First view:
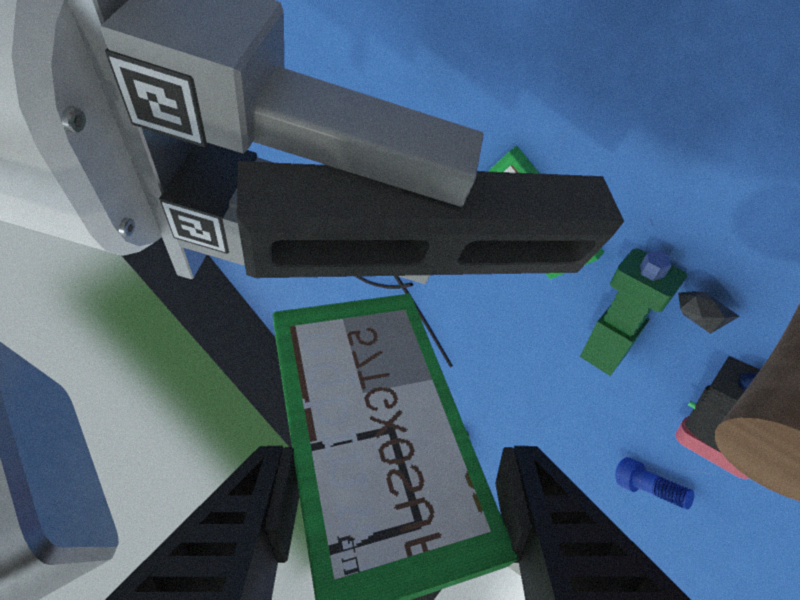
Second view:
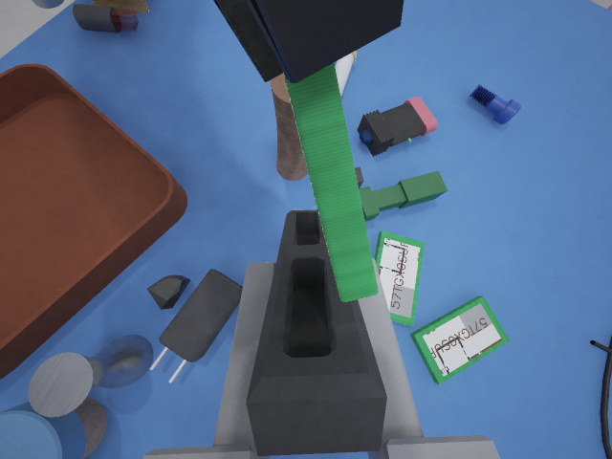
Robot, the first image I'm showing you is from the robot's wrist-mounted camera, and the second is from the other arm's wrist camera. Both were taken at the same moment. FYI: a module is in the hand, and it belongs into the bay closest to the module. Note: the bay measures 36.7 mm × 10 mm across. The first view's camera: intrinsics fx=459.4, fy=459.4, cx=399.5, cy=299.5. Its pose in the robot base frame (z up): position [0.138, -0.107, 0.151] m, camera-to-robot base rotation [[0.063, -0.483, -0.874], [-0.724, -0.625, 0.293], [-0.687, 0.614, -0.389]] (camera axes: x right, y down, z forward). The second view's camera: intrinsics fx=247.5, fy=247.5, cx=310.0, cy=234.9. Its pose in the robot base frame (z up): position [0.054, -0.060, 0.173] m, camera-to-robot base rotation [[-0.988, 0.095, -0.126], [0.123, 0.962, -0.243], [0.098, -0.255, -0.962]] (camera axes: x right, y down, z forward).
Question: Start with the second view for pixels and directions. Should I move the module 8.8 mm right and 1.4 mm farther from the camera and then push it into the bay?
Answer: Not yet. That move goes the wrong way. Tilt the module's back end 13° right and 5° closer to the camera, pivoting on its leading end. Move the module 8.8 mm left and 1.4 mm farther from the camera. Then push it straight in.

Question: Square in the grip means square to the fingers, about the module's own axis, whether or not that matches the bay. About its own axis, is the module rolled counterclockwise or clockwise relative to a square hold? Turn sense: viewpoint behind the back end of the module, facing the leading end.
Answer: clockwise
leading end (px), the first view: (344, 310)
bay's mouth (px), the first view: (352, 254)
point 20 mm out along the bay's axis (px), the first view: (361, 331)
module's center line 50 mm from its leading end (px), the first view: (405, 529)
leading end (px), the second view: (344, 259)
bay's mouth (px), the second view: (307, 292)
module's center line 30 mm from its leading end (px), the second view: (311, 115)
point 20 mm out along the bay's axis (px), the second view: (304, 216)
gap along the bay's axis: 10.2 mm
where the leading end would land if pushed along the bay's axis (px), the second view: (343, 296)
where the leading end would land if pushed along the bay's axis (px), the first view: (340, 274)

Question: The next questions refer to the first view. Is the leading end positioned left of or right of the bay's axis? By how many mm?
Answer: left, 3.3 mm

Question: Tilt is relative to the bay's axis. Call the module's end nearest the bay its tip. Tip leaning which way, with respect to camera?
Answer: Away from the camera.

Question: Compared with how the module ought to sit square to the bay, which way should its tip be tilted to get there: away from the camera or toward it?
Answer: Toward it
